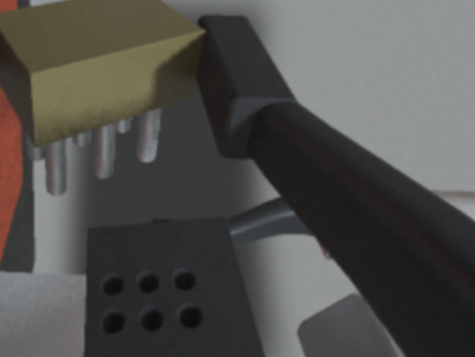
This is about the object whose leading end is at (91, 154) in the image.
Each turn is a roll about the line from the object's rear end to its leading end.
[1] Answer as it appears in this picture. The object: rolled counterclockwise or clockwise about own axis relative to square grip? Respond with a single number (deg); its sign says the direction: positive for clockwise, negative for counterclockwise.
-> -28.0
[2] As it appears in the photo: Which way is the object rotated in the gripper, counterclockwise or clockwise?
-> counterclockwise
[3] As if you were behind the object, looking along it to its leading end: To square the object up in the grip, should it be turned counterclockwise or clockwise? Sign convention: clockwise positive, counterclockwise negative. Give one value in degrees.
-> 28.0
